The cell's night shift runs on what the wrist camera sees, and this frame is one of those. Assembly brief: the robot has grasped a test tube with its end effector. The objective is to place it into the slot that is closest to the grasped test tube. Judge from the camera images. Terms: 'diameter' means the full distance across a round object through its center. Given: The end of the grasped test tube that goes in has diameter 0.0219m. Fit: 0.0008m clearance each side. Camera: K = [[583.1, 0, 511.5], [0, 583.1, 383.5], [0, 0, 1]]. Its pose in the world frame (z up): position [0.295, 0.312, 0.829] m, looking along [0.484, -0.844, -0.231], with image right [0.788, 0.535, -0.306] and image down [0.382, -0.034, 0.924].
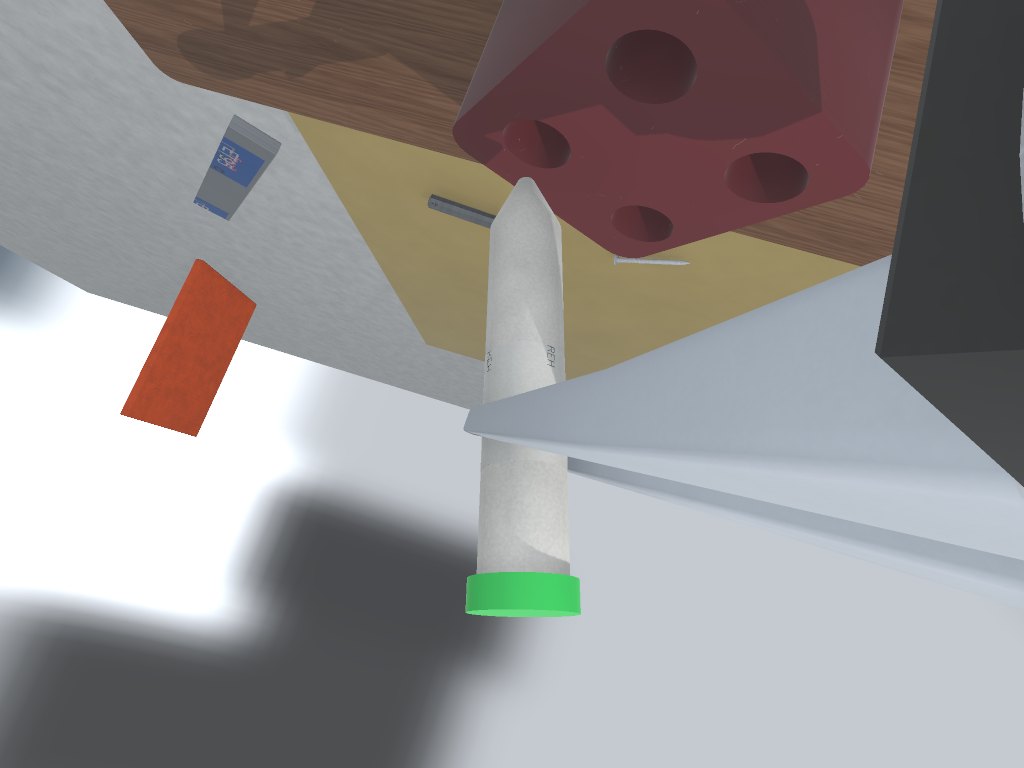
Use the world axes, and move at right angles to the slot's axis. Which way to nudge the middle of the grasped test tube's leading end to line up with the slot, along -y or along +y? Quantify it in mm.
-y, 1.9 mm
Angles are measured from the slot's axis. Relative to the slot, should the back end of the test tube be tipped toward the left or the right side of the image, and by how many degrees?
Toward the left side, 14 degrees
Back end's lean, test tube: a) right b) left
a
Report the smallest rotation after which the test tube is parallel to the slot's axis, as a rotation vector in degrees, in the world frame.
[19, -8, 0]
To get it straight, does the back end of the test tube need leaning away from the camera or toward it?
Away from the camera
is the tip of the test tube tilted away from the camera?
yes
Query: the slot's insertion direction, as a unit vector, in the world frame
[0.00, 0.00, -1.00]
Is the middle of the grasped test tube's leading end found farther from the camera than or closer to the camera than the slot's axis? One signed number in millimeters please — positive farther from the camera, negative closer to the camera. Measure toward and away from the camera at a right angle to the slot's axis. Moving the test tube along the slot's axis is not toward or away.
-1.7
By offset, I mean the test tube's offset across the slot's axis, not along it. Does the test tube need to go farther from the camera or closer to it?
Farther from the camera, by 1.7 mm.
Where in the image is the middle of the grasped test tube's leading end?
(526, 183)
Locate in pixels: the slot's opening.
(536, 145)
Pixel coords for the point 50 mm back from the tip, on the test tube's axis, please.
(525, 316)
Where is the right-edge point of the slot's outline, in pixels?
(569, 158)
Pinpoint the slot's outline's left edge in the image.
(503, 131)
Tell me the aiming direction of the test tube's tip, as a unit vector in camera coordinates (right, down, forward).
[0.02, -0.91, 0.42]
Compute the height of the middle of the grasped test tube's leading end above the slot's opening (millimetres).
15.6 mm
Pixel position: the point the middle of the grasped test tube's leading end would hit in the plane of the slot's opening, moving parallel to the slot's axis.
(540, 143)
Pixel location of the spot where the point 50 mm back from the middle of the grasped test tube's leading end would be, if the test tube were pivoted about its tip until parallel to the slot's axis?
(476, 322)
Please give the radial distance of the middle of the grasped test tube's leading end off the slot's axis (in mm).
1.9 mm
